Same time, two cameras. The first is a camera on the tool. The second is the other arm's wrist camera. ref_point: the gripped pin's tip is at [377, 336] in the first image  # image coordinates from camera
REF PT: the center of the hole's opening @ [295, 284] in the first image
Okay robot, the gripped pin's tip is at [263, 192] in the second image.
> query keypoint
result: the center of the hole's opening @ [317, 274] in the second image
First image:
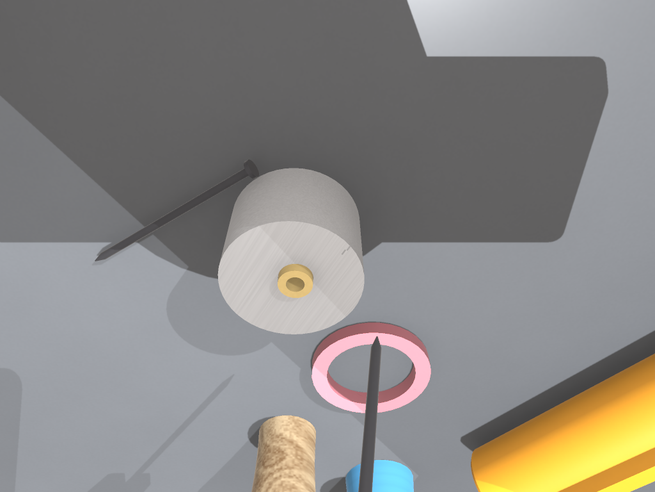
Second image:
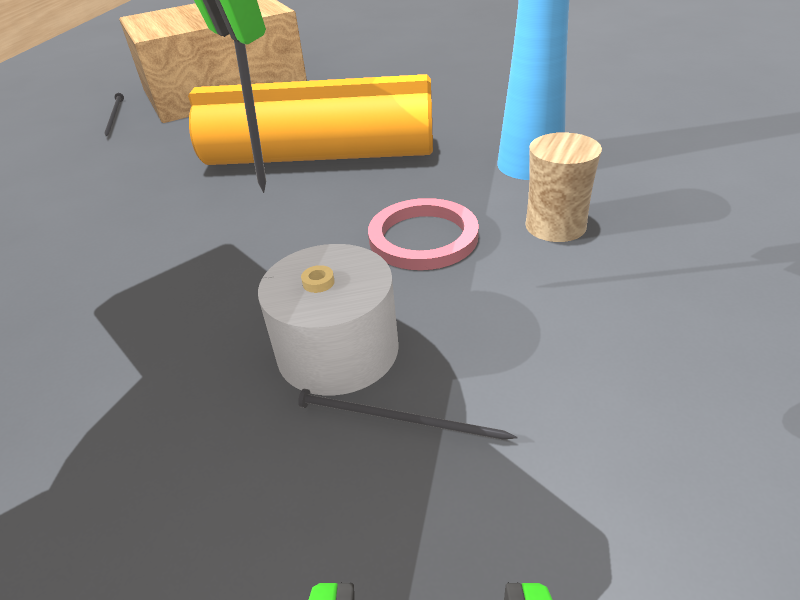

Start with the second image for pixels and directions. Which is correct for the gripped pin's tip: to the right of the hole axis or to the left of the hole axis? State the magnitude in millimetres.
7.4 mm left

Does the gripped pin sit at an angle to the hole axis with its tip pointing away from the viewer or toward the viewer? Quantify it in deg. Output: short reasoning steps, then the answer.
Tip at [263, 192]
30 mm back along its center line: [241, 54]
If it were straight, that would be at [228, 49]
The difference has a component of 5.0 px toward the viewer
At about 1.6 px/mm, that's 5.0 / 1.6 = 3.1 mm
Its tail end leans asin(3.1 / 30) = 6° that way, so its tip points away from the viewer
Answer: 6 degrees away

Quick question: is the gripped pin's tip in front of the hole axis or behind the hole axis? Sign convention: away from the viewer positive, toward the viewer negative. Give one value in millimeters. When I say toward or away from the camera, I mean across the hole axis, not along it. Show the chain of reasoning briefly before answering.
The second image: tip at [263, 192], hole at [317, 274]
The first image: tip at [377, 336], hole at [295, 284]
Let g be the gap along the axis, d the offset away from the second image's camera, and s the offset to the right in the second image
s ≈ -7.4 mm
In the second image it looks 19.8 mm out along the axis: 0.81 g + 0.59 d + 0.02 s = 19.8
In the first image it looks 15.1 mm across the axis (right is positive): 0.93 d - 0.37 s = 15.1
Solving: g = 14.9 mm, d = 13.3 mm
Answer: 13.3
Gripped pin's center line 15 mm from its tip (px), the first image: [371, 406]
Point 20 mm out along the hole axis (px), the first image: [289, 360]
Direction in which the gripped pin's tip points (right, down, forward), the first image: [0.13, -0.60, 0.79]
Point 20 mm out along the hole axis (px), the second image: [301, 194]
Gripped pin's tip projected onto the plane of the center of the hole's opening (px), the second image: [277, 248]
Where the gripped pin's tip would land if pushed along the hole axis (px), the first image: [371, 282]

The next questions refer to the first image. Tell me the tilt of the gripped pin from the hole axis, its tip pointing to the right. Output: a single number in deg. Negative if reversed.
7

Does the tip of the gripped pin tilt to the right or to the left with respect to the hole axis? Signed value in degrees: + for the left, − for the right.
-7
